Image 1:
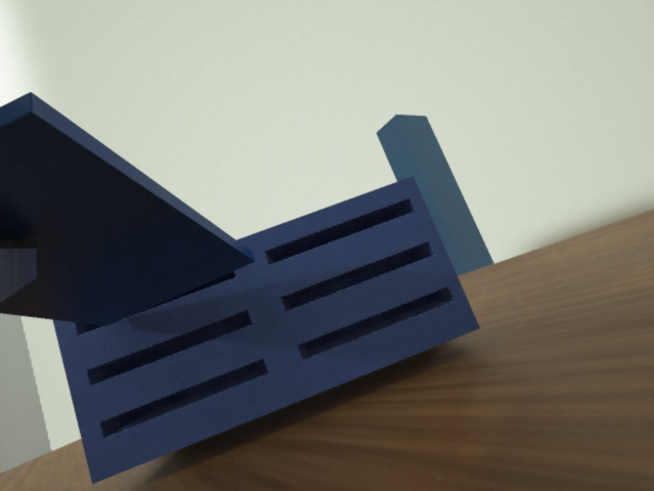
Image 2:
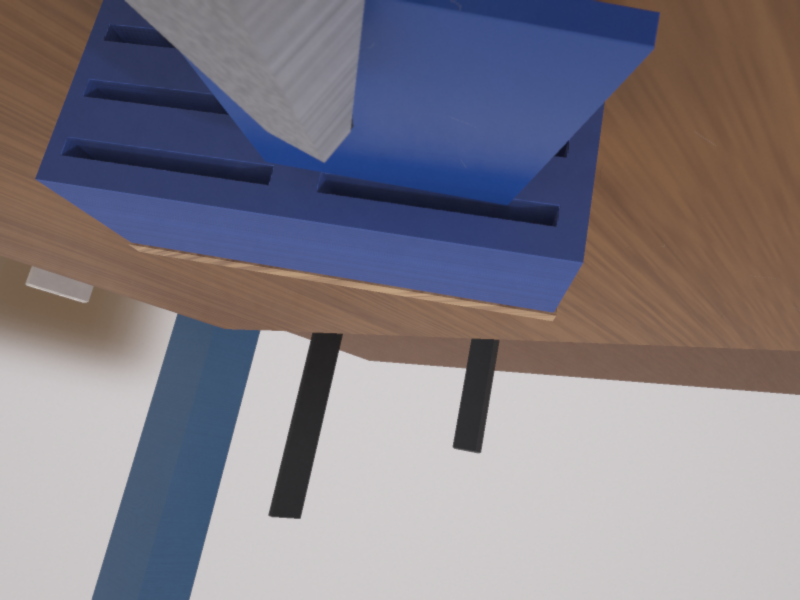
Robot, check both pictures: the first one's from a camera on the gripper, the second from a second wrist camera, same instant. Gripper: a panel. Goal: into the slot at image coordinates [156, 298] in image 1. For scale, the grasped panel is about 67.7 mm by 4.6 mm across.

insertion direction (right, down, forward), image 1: [-0.01, 0.18, 0.98]
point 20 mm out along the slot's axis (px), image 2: (431, 164)
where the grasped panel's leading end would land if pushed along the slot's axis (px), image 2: (391, 188)
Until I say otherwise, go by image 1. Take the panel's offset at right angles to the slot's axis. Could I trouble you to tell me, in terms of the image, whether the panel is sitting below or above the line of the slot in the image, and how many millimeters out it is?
Above, 4.9 mm
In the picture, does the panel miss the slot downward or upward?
It misses upward in the picture.
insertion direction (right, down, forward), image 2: [0.10, 0.26, 0.96]
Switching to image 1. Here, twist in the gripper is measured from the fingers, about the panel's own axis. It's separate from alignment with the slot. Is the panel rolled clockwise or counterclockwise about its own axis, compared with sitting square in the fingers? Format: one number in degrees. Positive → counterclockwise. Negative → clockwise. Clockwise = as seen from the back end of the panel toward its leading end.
+24
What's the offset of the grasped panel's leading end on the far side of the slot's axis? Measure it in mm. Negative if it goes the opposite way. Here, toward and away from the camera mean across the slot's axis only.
-12.0
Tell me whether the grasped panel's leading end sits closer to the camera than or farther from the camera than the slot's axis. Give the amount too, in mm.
closer, 12.0 mm
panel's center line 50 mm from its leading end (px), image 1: (75, 255)
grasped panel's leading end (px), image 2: (388, 175)
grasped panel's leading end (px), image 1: (178, 289)
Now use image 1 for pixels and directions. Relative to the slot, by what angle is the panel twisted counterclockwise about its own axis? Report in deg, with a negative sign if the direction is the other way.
+1
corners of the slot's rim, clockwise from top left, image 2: (321, 172), (559, 205), (556, 226), (316, 191)
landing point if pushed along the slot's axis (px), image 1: (186, 290)
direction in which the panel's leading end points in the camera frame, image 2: [-0.01, 0.04, 1.00]
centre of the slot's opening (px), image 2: (434, 198)
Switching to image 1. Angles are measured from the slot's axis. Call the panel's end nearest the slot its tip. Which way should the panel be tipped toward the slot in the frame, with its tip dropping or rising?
rising
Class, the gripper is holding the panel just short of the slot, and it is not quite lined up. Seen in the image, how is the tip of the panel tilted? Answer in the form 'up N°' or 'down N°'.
down 6°
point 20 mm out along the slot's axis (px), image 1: (132, 297)
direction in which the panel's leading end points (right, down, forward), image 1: [0.20, 0.30, 0.93]
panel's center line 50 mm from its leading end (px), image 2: (385, 110)
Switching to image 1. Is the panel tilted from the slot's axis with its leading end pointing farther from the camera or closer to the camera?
closer
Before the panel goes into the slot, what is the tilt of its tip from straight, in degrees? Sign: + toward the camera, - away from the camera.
+13°
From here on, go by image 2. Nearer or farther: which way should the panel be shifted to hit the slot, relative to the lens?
Nearer
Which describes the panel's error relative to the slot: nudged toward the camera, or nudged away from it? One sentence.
It's nudged away from the camera.
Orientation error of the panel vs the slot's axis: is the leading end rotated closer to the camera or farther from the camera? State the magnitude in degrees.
farther, 14 degrees
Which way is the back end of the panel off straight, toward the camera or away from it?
Toward the camera, by 14°.
